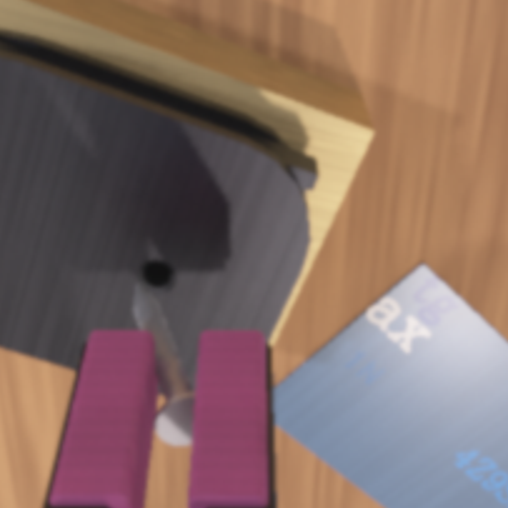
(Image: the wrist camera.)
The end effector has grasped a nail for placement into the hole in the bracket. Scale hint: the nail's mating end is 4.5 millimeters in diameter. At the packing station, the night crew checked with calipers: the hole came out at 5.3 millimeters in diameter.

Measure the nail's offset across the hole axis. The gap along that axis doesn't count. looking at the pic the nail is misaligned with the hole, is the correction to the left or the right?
to the right

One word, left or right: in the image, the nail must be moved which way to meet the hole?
right

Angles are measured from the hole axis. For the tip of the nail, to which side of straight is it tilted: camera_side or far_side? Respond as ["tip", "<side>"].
["tip", "camera_side"]

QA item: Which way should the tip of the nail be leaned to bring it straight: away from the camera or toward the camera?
The tip should be leaned 4° away from the camera.

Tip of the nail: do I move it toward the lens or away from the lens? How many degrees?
Away from the lens, 4°

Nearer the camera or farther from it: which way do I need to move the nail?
Nearer the camera.

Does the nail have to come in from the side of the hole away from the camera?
Yes

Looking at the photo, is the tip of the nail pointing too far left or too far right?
It's pointing too far left.
